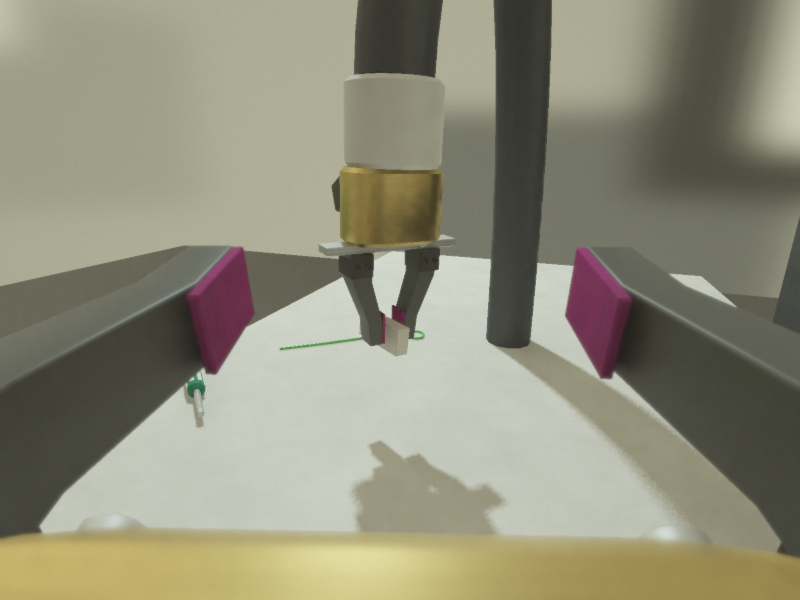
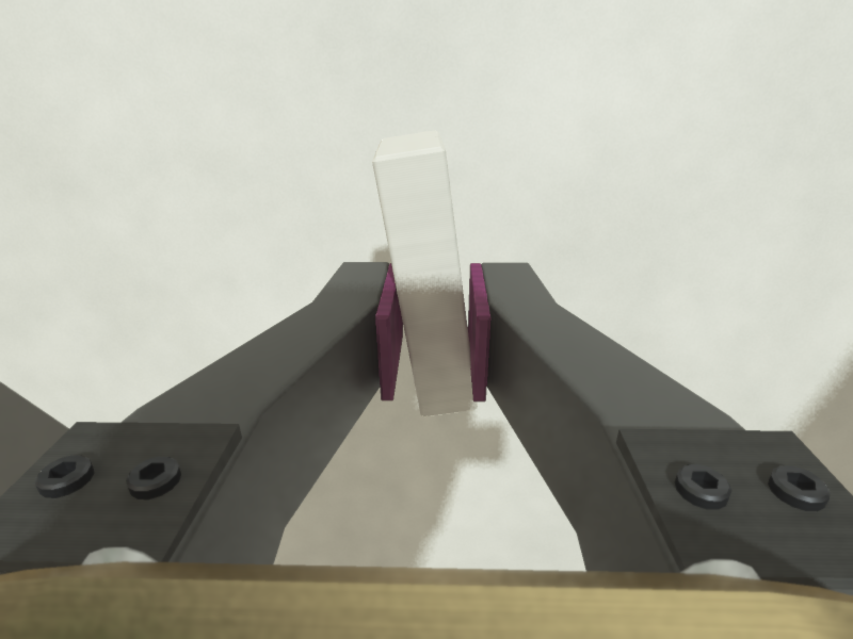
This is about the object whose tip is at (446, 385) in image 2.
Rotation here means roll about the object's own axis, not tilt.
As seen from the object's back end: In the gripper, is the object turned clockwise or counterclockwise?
Counterclockwise
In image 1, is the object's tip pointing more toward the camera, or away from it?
Toward
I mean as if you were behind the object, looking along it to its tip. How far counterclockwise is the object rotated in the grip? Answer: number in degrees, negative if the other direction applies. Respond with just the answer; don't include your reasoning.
+3
